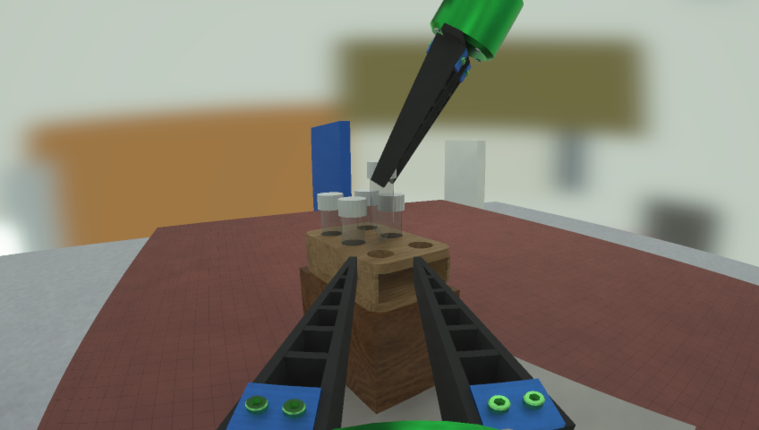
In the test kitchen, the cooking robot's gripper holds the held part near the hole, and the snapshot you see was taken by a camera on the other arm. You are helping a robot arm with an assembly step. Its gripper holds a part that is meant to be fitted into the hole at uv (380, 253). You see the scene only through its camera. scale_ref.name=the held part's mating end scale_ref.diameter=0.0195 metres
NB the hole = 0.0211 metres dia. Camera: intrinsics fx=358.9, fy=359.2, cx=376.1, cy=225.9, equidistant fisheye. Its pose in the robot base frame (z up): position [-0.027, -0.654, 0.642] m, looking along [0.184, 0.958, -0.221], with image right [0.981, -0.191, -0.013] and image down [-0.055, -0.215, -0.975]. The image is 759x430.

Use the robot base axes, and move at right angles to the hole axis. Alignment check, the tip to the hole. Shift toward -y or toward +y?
-y

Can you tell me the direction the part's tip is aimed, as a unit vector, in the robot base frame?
[0.00, 0.00, -1.00]

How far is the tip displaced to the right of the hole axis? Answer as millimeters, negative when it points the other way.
+1

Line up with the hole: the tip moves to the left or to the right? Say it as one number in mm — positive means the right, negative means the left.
-1

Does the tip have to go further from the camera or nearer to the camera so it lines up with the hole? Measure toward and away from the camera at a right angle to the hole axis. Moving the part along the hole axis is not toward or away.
nearer

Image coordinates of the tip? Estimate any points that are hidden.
(382, 241)

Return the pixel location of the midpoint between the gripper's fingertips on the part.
(382, 181)

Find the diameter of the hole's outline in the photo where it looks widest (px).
27 px

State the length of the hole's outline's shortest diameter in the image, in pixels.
8 px

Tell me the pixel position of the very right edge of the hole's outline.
(394, 253)

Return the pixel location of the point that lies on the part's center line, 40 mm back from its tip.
(381, 195)

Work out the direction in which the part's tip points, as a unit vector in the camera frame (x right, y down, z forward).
[0.01, 0.98, 0.22]

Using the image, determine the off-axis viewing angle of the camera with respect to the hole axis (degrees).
73°

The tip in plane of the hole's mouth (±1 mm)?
yes

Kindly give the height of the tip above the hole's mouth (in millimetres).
1 mm

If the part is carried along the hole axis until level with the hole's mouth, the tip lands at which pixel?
(382, 242)
